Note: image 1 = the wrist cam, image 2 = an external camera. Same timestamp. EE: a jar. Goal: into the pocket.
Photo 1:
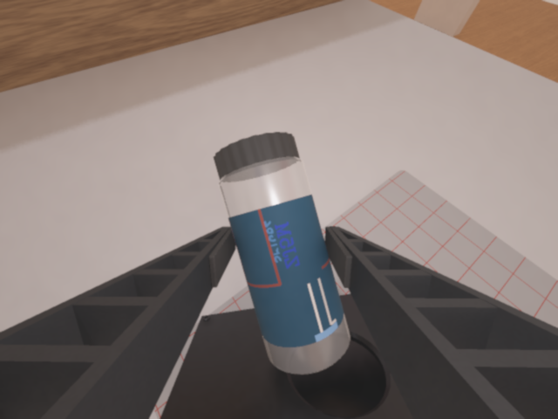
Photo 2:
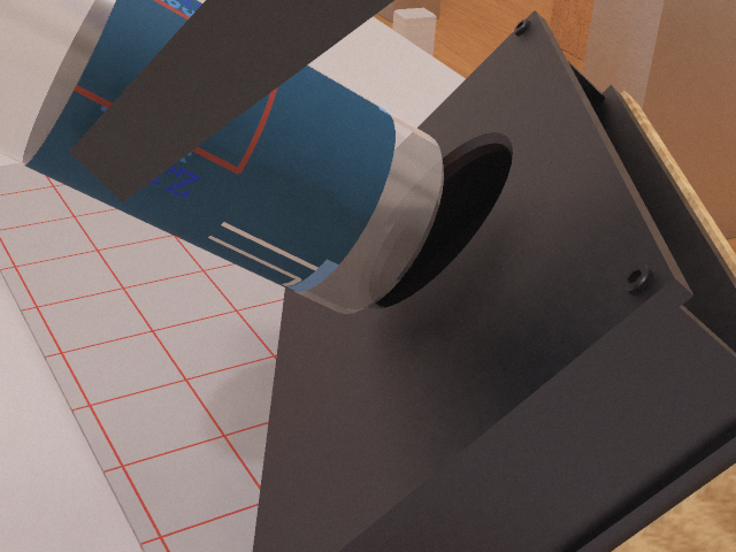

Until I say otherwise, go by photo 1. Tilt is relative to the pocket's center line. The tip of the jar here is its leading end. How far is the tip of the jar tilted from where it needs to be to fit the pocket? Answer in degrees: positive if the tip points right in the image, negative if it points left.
+10.5°
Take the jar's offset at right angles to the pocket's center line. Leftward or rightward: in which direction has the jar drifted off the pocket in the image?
Leftward
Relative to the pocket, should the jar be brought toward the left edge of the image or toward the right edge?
It should be brought toward the right edge.
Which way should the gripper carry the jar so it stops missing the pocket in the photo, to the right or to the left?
It should carry it to the right.
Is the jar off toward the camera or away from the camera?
away from the camera
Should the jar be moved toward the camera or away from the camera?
toward the camera
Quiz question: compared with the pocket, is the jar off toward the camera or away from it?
Away from it
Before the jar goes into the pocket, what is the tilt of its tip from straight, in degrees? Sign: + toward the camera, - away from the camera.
+5.8°
